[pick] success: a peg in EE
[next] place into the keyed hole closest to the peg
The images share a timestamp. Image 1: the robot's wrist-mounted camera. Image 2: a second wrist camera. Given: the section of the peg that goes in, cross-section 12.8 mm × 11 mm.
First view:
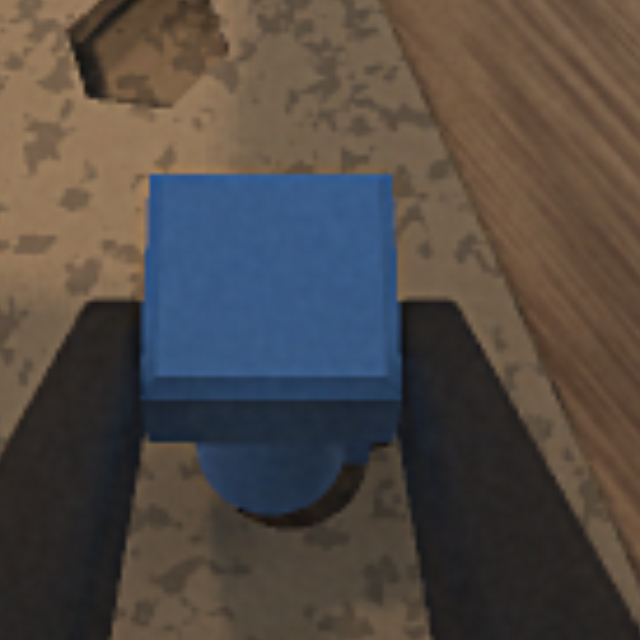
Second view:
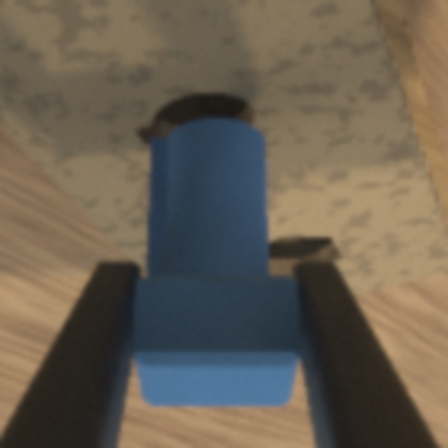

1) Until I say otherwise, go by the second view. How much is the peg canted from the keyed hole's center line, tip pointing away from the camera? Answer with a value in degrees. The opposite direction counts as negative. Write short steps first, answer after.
Tip at (216, 143)
20 mm back along its center line: (216, 315)
If it were straight, that would be at (237, 312)
The difference has a component of 1.9 px away from the camera
At about 3.77 px/mm, that's 1.9 / 3.77 = 0.5 mm
Its tail end leans asin(0.5 / 20) = 1° that way, so its tip points towards the camera
Answer: -1
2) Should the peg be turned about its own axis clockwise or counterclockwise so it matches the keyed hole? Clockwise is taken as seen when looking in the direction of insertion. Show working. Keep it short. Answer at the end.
Across its tip, its midline runs from (159, 143) to (273, 143)
Matched to the keyed hole, that would run from (163, 152) to (271, 134)
So it's rolled about 18° clockwise
Answer: counterclockwise
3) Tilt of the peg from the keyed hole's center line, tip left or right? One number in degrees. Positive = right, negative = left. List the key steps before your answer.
Tip at (216, 143)
20 mm back along its center line: (216, 315)
If it were straight, that would be at (237, 312)
The difference has a component of 21.3 px left
At about 9.89 px/mm, that's 21.3 / 9.89 = 2.2 mm
Its tail end leans asin(2.2 / 20) = 6° that way, so its tip points right
Answer: 6
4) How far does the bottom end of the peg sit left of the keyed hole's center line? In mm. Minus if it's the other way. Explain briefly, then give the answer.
Tip at (216, 143), keyed hole at (203, 121)
Gap along the axis ≈ 3.3 mm
Pushed straight in, it lands at (213, 118)
Its miss has a component of 10.8 px right
Scale that way ≈ 8.78 px/mm
Offset = 10.8 / 8.78 = 1.2 mm
Answer: -1.2
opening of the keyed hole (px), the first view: (291, 455)
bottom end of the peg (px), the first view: (270, 445)
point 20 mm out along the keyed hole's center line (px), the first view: (262, 352)
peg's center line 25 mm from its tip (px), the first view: (270, 292)
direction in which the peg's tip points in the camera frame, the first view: [0.00, 0.61, 0.79]
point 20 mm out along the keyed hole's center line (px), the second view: (222, 284)
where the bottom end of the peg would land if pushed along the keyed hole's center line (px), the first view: (275, 460)
